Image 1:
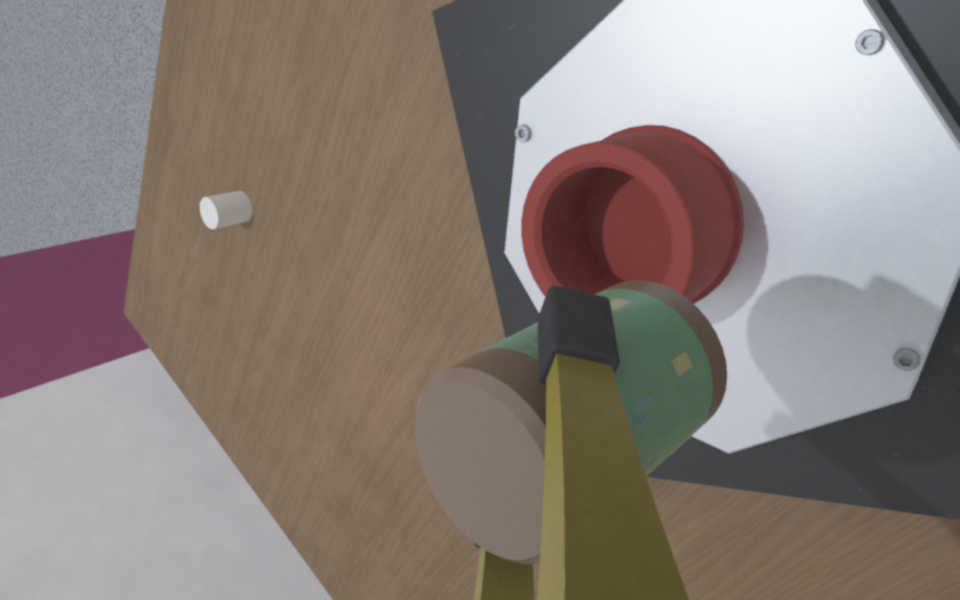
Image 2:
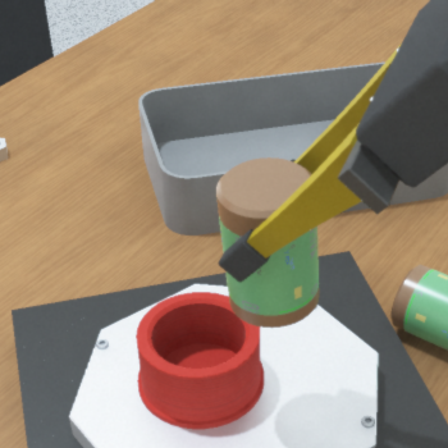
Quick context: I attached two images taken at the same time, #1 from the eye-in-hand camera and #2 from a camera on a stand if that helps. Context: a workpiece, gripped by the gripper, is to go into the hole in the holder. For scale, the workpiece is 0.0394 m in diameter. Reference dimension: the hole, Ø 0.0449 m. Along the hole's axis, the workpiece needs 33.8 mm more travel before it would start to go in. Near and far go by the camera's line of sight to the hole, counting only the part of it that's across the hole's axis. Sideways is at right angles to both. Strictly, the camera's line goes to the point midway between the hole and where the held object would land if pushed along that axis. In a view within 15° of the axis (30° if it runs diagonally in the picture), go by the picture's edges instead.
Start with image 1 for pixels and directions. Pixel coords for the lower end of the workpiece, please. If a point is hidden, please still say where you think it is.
[653, 355]
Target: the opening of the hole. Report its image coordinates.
[599, 242]
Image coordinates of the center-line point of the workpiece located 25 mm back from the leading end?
[595, 394]
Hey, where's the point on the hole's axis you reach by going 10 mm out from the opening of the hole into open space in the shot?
[581, 249]
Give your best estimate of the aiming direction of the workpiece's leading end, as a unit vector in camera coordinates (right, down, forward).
[0.68, -0.29, 0.67]
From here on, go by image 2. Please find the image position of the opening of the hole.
[198, 331]
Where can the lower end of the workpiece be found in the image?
[274, 299]
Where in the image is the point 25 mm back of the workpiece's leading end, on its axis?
[271, 256]
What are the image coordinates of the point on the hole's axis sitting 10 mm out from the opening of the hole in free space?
[197, 316]
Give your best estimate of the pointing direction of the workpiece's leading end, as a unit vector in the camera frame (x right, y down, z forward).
[0.04, 0.73, 0.69]
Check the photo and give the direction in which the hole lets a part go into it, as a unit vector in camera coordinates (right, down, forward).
[-0.03, 0.74, 0.67]
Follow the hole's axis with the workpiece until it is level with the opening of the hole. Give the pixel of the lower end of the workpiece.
[273, 354]
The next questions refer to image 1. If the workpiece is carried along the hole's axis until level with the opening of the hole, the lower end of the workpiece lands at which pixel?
[707, 314]
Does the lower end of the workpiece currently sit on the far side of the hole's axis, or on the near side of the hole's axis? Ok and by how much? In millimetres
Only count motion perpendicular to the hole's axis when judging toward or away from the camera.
18.3 mm to the near side
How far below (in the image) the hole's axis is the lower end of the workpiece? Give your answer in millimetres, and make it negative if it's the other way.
33.8
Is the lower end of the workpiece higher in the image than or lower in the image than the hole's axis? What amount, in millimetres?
33.8 mm lower
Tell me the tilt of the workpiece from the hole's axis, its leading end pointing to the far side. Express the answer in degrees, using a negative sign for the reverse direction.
-3.9
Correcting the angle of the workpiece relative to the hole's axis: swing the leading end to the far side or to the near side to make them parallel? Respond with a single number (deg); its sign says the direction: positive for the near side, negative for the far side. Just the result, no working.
-3.9
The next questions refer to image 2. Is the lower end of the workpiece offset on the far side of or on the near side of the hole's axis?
Near side
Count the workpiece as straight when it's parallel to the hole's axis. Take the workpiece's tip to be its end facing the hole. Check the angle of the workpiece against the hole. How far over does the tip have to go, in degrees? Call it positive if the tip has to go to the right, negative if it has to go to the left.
-4.0°
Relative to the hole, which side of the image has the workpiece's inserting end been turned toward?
Right
